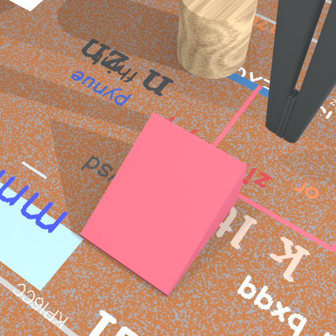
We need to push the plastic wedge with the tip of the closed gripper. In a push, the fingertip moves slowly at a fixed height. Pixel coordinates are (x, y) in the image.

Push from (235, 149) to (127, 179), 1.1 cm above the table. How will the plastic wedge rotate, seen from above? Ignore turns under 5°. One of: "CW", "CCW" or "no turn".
CCW
